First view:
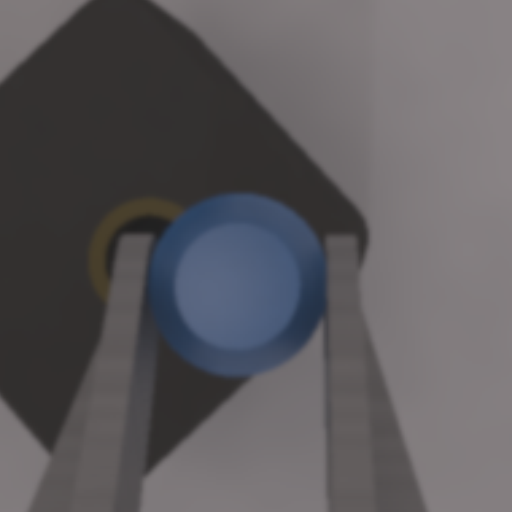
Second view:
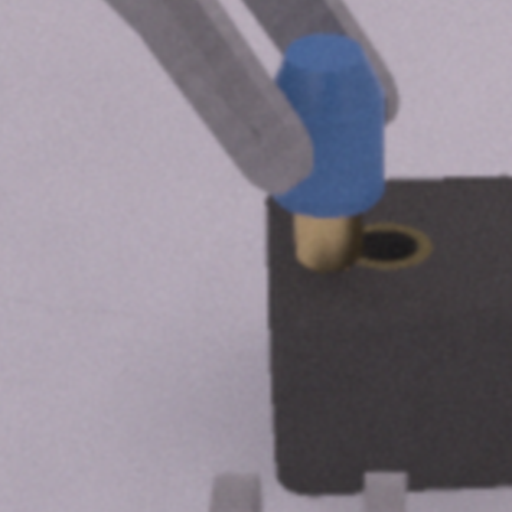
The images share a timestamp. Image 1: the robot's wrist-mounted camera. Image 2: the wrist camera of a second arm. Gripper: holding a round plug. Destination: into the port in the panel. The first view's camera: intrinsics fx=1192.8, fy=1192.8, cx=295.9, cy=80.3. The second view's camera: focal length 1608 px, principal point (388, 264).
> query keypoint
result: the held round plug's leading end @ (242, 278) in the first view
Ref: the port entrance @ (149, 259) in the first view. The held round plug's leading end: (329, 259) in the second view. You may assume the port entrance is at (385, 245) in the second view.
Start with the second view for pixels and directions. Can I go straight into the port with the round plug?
No. Tilt the round plug's rear end 7 degrees to the far side, pivoting on its leading end. Move the round plug 9.0 mm right and 8.2 mm to the far side. Then guide it straight in.
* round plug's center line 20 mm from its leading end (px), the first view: (240, 281)
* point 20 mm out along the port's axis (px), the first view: (111, 273)
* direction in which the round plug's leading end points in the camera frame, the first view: [-0.03, 0.14, 0.99]
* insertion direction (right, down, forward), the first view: [0.08, 0.08, 0.99]
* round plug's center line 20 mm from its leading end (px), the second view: (327, 152)
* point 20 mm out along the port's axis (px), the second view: (387, 134)
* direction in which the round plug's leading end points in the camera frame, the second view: [0.00, 0.80, 0.60]
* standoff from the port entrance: 2.1 mm
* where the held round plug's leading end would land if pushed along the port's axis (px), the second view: (330, 270)
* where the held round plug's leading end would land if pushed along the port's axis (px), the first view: (244, 276)

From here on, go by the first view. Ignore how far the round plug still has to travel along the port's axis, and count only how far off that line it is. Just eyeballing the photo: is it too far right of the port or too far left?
It's too far right.
